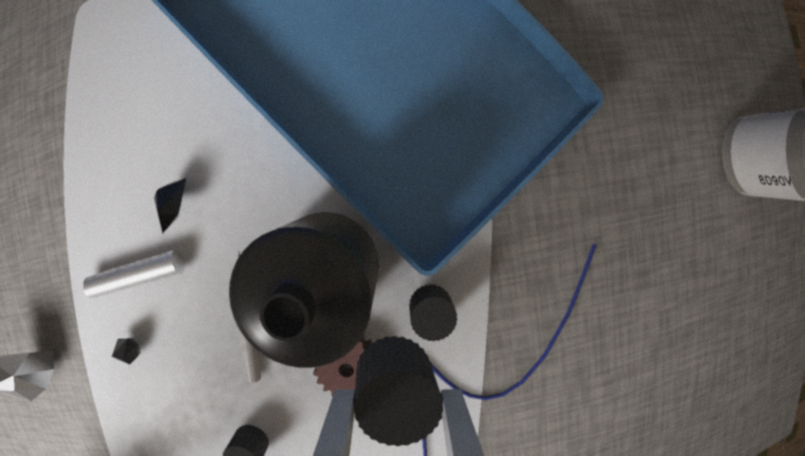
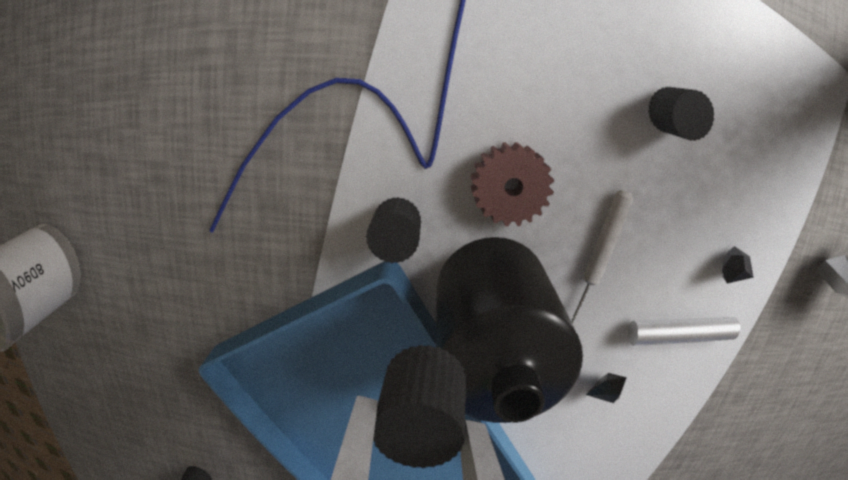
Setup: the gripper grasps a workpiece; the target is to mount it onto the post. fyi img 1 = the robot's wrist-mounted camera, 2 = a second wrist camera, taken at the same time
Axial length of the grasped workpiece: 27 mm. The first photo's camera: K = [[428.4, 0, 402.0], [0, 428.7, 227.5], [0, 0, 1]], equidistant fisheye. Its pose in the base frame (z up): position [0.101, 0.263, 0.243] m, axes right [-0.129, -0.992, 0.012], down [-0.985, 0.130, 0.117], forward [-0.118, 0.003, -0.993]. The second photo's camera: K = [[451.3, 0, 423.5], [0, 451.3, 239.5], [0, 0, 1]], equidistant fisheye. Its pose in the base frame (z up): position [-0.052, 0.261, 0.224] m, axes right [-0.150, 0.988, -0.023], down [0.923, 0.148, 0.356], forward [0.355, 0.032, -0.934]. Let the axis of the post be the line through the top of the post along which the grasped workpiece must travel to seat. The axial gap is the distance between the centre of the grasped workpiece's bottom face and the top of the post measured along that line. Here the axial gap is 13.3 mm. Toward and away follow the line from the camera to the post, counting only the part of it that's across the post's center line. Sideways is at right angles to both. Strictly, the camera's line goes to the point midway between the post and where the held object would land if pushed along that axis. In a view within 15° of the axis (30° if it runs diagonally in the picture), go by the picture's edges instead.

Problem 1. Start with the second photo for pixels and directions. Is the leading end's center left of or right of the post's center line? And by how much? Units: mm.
30.9 mm left
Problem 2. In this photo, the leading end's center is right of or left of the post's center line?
Left
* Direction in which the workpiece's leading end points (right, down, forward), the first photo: [-0.08, -0.11, 0.99]
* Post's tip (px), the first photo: (283, 318)
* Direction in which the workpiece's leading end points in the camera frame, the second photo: [0.09, -0.34, 0.94]
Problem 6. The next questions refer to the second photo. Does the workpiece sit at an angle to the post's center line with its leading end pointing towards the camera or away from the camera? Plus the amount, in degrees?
1° away
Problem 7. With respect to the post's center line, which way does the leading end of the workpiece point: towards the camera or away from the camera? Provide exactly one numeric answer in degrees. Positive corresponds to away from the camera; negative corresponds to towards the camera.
+1
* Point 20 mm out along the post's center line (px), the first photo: (268, 337)
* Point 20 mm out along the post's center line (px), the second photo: (528, 443)
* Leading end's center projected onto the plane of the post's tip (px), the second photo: (426, 354)
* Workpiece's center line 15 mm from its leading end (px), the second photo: (421, 408)
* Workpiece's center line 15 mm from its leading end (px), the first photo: (396, 390)
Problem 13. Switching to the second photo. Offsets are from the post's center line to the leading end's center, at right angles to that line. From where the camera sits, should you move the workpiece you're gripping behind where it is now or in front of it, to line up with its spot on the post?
Behind
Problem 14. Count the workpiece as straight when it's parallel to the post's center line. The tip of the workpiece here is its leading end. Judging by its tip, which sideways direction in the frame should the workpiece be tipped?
Left
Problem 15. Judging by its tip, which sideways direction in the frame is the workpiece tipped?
Right
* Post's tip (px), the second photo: (519, 405)
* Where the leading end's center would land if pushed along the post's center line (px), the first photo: (393, 354)
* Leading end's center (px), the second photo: (425, 377)
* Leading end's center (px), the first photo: (393, 370)
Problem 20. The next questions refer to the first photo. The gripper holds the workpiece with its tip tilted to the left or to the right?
The tip is tilted to the left.
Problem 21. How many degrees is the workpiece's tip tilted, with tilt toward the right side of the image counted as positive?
-3°
